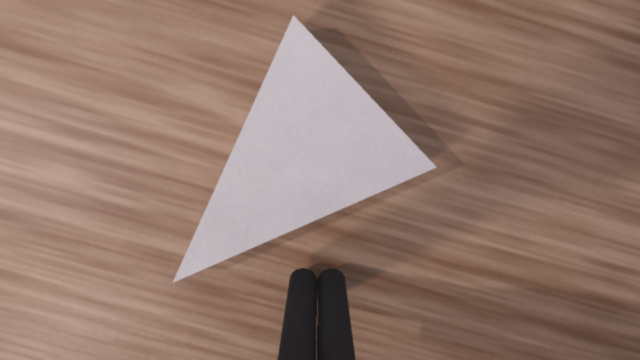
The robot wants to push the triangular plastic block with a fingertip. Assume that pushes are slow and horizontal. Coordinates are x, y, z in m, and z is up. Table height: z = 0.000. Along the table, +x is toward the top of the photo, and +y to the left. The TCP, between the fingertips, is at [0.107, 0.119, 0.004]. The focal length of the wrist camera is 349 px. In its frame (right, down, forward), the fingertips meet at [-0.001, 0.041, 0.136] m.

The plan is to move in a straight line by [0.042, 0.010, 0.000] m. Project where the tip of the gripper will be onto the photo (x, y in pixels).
[291, 176]

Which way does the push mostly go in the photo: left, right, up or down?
up

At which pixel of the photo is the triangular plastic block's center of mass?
[300, 157]

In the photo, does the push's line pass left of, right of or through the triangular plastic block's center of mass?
Left of it

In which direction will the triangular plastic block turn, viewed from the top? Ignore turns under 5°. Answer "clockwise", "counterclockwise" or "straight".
clockwise

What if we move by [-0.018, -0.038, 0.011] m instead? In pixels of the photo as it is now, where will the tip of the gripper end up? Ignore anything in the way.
[421, 345]

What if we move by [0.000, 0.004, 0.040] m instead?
[300, 340]
